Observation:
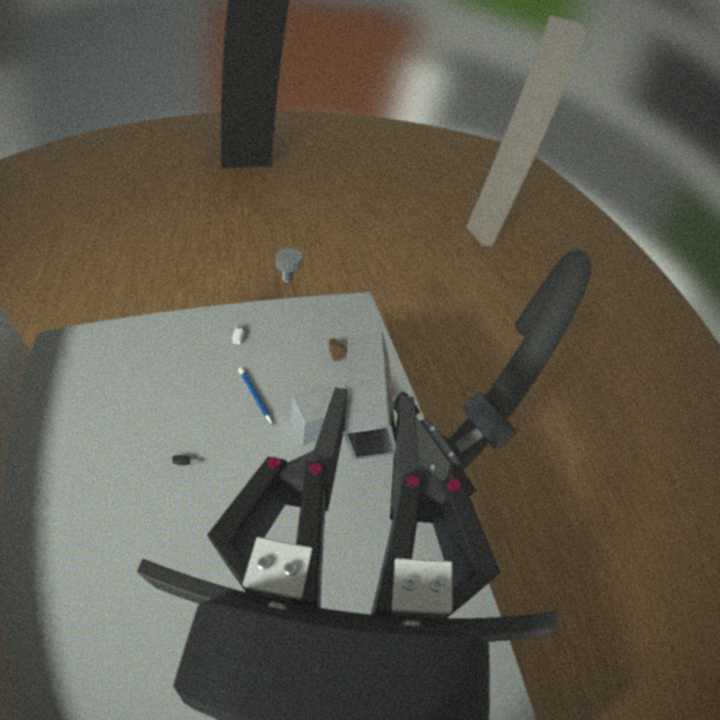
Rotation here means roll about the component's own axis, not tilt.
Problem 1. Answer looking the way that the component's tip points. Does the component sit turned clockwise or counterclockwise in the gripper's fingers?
counterclockwise
